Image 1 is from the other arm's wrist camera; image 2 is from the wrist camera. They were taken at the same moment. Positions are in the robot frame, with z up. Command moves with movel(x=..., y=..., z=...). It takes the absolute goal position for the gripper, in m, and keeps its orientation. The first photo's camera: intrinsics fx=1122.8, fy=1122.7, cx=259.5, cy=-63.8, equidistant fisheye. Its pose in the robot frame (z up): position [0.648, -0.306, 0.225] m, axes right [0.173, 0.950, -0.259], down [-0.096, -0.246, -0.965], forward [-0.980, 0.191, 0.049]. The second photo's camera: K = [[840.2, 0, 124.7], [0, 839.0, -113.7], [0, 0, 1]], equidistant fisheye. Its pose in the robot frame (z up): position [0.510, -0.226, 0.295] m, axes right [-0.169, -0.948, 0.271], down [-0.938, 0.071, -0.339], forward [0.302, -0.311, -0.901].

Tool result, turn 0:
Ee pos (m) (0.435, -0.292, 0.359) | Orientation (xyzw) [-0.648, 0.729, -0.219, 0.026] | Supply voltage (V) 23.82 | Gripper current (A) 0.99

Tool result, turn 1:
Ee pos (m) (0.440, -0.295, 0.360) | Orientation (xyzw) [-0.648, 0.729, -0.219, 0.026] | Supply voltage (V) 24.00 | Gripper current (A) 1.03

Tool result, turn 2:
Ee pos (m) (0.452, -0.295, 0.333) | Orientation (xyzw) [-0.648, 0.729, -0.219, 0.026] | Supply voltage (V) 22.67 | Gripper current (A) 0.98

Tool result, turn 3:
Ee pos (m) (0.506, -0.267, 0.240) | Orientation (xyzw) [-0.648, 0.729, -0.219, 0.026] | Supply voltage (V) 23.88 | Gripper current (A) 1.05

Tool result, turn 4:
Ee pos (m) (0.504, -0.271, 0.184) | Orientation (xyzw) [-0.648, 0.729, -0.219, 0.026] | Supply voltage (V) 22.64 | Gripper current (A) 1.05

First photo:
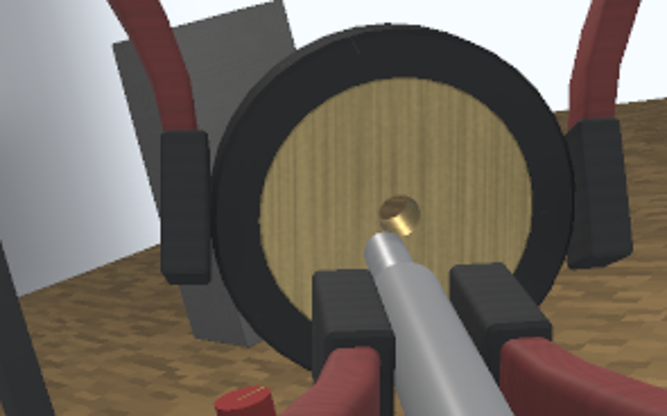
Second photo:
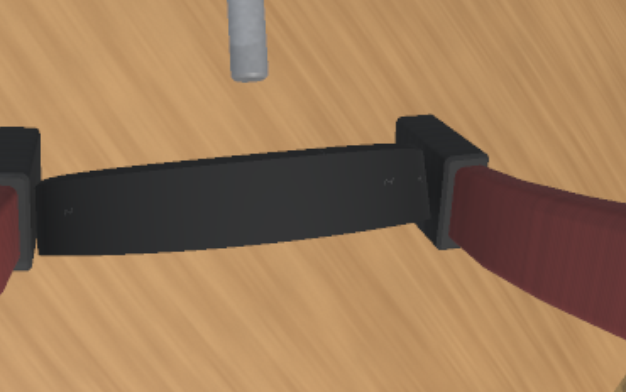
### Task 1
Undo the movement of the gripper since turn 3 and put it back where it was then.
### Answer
movel(x=0.506, y=-0.267, z=0.240)
